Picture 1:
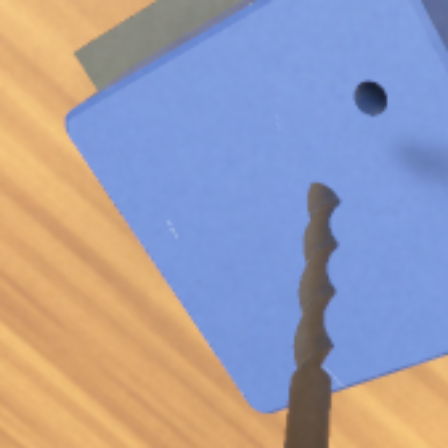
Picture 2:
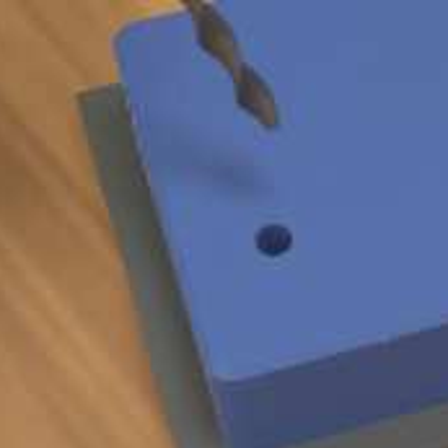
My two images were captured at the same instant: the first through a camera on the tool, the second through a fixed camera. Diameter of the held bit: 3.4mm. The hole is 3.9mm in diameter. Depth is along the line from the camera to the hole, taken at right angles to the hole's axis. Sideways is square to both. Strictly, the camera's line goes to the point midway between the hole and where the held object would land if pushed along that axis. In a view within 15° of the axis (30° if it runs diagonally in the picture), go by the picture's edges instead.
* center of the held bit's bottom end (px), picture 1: (324, 192)
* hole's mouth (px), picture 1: (370, 98)
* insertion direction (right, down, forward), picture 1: [0.35, -0.59, 0.73]
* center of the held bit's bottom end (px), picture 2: (269, 121)
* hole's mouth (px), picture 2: (273, 240)
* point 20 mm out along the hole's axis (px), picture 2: (253, 123)
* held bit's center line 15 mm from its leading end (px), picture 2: (202, 18)
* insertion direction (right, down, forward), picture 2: [0.05, 0.42, 0.90]
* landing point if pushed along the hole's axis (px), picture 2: (283, 204)
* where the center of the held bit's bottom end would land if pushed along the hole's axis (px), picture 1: (373, 137)
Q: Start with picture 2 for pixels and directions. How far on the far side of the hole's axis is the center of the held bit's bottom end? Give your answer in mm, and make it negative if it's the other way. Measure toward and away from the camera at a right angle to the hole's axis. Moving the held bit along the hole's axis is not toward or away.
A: 4.1
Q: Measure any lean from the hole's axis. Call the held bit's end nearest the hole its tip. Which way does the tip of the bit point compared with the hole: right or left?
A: Right
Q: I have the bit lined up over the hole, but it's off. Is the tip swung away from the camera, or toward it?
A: Toward the camera.
